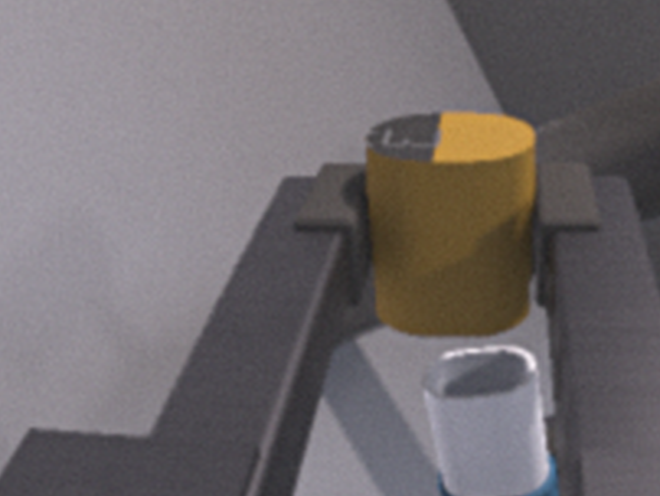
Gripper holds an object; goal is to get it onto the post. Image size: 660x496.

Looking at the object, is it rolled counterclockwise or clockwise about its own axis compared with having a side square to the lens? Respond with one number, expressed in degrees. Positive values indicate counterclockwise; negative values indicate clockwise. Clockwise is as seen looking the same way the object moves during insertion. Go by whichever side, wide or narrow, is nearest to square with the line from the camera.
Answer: -3

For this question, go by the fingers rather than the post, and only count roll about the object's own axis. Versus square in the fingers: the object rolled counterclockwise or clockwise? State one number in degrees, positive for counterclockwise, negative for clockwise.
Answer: 0

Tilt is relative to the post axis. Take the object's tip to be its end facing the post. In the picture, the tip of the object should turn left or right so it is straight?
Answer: right

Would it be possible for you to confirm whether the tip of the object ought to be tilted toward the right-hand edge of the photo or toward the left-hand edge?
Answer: It ought to be tilted toward the right-hand edge.
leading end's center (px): (453, 305)
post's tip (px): (479, 372)
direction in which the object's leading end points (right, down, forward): [0.00, 0.88, 0.47]
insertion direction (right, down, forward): [0.13, 0.88, 0.46]
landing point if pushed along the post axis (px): (465, 371)
